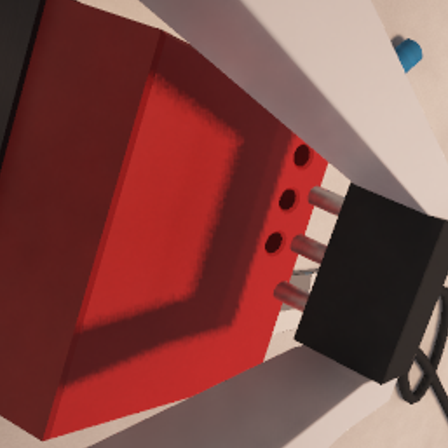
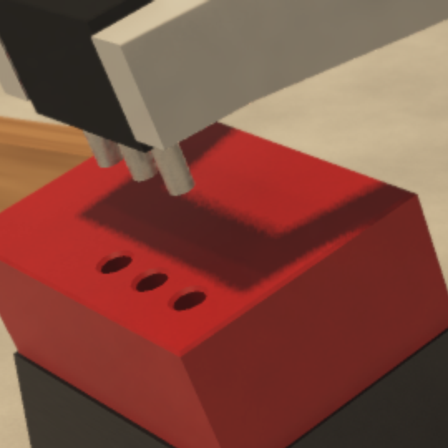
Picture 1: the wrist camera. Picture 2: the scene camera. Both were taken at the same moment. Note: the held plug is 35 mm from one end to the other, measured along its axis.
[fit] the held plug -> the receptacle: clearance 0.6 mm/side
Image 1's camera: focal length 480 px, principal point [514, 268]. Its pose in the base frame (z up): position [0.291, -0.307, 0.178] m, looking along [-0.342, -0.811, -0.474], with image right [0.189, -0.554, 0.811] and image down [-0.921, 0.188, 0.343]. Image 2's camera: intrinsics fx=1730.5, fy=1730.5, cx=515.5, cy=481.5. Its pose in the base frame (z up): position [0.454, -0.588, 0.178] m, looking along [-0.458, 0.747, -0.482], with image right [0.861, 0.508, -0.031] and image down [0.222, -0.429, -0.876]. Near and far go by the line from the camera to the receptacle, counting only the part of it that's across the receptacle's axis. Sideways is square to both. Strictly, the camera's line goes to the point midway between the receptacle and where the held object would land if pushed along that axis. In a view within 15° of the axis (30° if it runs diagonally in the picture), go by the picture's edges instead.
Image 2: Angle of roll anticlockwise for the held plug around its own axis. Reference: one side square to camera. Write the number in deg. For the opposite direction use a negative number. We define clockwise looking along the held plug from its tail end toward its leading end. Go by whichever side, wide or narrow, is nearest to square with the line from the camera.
22.9
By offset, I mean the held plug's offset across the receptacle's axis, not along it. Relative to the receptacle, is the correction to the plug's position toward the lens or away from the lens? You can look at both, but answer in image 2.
Toward the lens
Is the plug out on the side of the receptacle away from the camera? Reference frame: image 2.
Yes
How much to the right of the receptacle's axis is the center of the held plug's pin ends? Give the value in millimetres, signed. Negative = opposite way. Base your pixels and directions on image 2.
6.5
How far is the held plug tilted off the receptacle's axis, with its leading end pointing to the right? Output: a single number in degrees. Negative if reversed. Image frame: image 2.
0.7
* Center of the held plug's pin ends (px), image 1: [297, 243]
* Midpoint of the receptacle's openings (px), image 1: [289, 200]
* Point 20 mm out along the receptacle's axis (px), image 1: [353, 226]
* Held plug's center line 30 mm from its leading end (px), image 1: [406, 293]
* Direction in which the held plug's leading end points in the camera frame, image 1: [-0.90, -0.38, 0.21]
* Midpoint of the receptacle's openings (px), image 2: [150, 279]
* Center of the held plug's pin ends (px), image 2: [145, 174]
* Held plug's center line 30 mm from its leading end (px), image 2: [76, 16]
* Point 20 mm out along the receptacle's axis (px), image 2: [107, 181]
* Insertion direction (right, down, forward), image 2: [0.23, 0.75, 0.62]
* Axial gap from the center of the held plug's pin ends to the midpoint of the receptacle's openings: 13.7 mm
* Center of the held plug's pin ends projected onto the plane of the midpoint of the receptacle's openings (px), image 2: [173, 239]
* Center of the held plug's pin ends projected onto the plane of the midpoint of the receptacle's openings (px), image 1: [251, 223]
